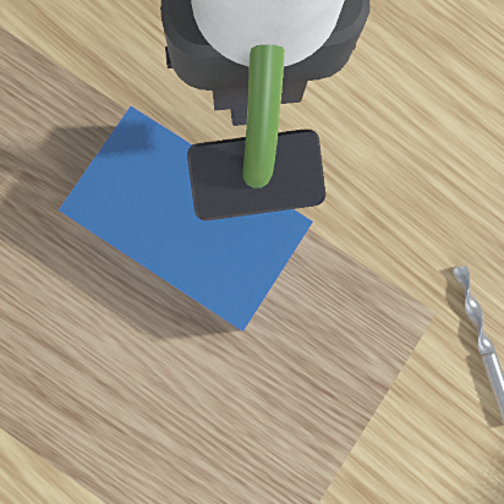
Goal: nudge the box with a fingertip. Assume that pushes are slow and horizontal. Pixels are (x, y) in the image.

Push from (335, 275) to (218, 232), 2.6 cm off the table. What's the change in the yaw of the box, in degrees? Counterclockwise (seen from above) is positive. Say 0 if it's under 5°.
0
